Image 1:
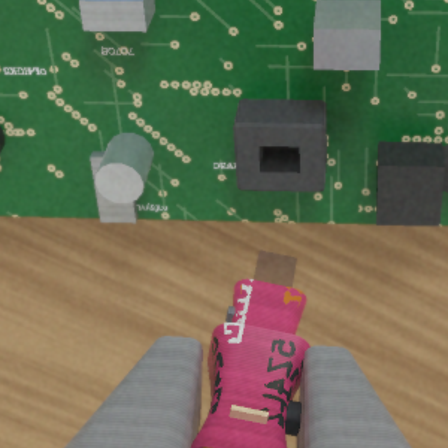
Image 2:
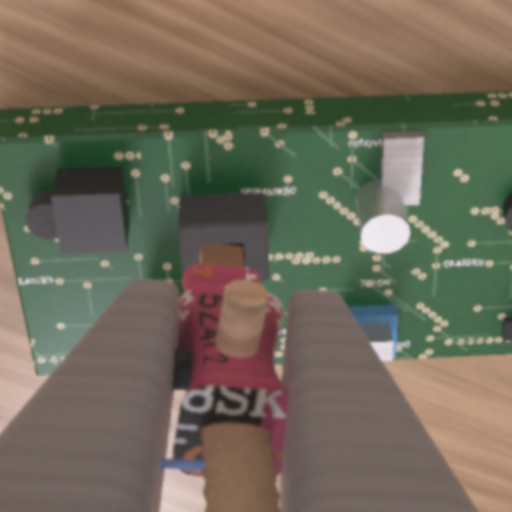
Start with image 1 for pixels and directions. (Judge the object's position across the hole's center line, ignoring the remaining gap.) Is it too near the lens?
No

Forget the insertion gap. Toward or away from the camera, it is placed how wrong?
Too far away from the camera

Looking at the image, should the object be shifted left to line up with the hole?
Yes

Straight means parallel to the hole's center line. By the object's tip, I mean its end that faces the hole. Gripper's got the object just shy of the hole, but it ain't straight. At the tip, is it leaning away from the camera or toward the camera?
Toward

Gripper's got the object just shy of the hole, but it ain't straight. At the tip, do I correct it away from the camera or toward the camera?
Away

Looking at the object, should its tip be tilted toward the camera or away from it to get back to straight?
away

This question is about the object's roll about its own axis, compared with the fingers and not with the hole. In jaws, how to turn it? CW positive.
-6°

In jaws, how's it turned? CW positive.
+6°

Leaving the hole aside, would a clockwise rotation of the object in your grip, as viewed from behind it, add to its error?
Yes

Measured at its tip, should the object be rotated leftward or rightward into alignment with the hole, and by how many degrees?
Leftward, 2°

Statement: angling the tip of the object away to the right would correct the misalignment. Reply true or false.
false

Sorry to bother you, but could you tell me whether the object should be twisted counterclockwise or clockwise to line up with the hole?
Counterclockwise

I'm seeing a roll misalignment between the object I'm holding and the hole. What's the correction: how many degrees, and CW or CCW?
12° CCW

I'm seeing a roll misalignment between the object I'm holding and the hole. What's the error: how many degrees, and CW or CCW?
12° CW
